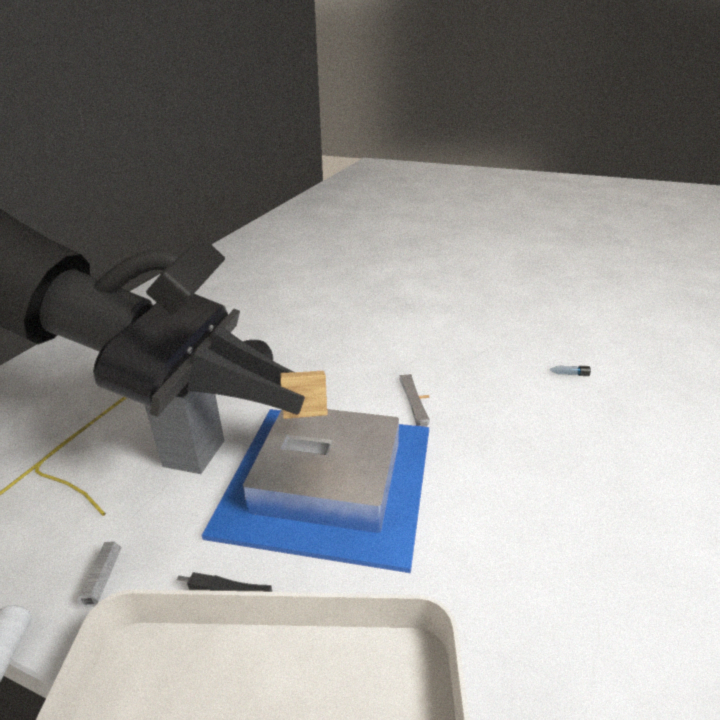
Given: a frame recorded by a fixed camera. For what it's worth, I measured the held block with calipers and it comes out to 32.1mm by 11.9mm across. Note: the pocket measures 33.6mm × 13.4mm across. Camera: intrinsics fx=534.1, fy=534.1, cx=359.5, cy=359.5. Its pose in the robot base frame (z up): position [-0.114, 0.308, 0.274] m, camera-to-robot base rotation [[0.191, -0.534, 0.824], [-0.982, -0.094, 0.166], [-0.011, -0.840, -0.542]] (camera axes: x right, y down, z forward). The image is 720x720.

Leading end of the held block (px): [305, 414]
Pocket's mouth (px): [306, 444]
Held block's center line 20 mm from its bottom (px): [303, 388]
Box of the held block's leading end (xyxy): [283, 409, 326, 418]
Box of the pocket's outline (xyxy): [283, 436, 329, 453]
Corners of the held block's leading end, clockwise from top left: [283, 413], [325, 409], [326, 415], [284, 418]
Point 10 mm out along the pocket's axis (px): [306, 434]
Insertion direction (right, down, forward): [0.01, 0.84, 0.54]
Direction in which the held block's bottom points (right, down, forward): [0.02, 0.96, 0.30]
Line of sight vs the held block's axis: 67 deg
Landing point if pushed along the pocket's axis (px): [307, 445]
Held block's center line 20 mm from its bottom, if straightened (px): [303, 392]

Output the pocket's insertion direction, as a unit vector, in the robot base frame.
[0.00, 0.00, -1.00]

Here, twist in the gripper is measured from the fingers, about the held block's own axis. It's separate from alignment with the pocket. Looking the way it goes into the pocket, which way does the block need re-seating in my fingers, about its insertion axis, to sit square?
Clockwise

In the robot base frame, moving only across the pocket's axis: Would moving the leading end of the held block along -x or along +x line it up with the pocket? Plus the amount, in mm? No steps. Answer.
1 mm +x

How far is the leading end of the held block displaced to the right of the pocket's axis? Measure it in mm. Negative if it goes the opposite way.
1

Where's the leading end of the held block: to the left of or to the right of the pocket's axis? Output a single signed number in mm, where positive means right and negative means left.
1

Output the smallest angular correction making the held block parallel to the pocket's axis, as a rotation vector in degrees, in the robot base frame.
[4, -15, 0]

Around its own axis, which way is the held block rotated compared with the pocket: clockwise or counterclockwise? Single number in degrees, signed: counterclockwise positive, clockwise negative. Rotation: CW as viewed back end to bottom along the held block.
21

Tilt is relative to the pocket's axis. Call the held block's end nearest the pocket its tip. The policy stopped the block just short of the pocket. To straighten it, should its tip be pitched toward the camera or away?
Its tip should be pitched away from the camera.
